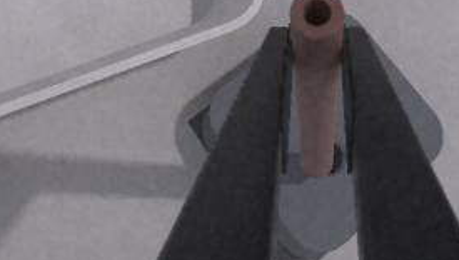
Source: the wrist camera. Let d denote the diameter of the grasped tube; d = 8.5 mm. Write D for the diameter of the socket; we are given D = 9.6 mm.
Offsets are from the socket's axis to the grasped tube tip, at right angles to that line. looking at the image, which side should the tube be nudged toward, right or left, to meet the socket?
right
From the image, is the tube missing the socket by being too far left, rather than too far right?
Yes
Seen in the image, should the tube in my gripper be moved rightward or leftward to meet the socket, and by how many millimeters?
Rightward, 5 mm
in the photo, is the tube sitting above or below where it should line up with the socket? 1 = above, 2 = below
2
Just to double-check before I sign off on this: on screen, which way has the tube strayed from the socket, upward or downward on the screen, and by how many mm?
Downward, 4 mm
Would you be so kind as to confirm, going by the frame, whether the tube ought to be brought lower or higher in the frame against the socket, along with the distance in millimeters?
Higher, 4 mm
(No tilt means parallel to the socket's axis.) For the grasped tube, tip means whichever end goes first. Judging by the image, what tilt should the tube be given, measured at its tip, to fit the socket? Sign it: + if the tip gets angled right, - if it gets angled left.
-13.5°
